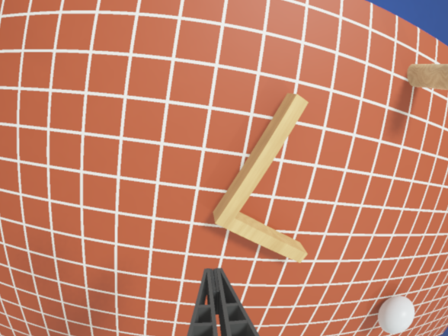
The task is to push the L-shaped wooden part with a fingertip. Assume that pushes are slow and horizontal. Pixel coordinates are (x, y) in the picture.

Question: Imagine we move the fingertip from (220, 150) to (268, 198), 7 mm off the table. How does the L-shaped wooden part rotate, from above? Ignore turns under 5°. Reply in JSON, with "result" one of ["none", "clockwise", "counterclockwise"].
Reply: {"result": "none"}
